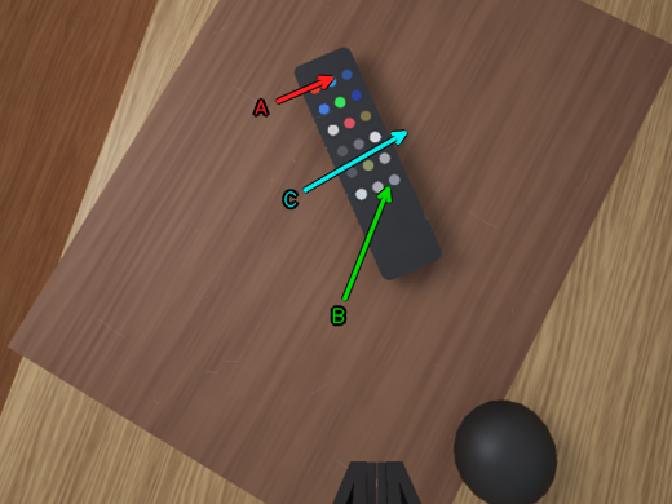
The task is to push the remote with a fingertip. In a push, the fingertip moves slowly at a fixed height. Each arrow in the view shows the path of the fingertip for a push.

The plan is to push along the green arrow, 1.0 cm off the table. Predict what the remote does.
It slides, and turns counterclockwise by about 25° (seen from above).
